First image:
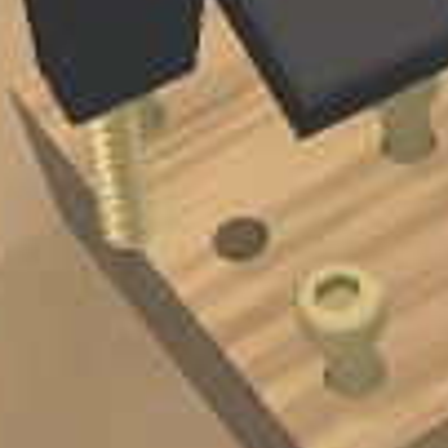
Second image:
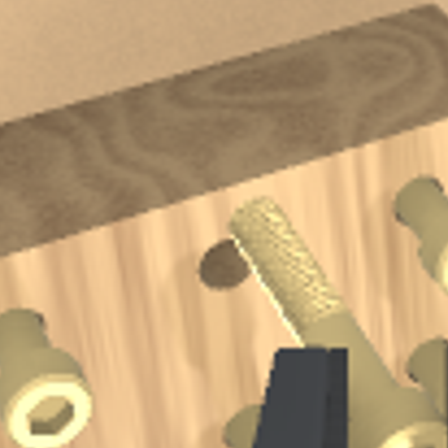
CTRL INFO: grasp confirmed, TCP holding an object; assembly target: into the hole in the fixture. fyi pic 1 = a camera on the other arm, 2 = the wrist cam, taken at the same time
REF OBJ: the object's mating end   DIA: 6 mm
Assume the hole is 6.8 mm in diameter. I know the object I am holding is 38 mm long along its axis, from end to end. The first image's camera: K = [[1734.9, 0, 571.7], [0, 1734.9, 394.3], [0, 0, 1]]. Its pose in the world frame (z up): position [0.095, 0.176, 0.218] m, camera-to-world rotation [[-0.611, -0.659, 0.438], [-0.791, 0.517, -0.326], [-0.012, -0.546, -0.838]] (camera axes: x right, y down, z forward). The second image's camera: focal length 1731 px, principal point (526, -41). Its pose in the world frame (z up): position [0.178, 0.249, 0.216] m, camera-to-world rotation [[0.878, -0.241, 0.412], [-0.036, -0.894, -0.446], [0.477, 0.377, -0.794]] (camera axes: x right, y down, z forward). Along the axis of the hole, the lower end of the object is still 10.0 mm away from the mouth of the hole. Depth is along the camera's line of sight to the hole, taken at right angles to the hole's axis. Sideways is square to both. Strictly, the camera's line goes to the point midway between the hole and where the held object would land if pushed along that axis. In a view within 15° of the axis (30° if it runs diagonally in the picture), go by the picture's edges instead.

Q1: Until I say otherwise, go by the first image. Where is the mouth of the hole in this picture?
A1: (240, 239)

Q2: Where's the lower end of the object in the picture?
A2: (128, 231)

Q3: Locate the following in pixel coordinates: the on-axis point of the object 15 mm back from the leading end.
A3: (113, 131)

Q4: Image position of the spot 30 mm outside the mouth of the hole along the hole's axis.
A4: (191, 60)

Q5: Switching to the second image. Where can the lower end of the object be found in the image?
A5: (253, 217)

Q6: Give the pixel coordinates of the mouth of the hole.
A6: (227, 264)

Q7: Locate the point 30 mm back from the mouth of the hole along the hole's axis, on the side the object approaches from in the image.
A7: (328, 418)

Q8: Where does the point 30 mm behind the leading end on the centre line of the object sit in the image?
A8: (377, 408)

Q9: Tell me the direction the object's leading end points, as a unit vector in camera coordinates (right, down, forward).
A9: [-0.50, -0.50, 0.71]

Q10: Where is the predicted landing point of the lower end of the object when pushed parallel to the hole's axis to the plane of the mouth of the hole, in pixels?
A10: (222, 173)

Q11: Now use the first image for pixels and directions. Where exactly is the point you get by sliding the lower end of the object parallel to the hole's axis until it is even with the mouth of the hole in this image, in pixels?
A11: (148, 285)

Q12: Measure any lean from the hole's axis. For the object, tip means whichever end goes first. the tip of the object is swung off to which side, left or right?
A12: left

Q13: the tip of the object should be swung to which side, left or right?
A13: right

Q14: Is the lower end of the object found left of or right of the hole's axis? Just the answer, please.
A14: Left

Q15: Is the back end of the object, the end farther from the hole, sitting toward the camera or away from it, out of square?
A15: Away from it

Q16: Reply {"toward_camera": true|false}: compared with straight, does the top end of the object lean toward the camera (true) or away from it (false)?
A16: {"toward_camera": false}

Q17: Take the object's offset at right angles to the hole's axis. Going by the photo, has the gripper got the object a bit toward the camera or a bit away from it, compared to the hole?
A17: A bit toward the camera, 2.8 mm.

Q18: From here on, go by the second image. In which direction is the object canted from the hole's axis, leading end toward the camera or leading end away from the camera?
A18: Toward
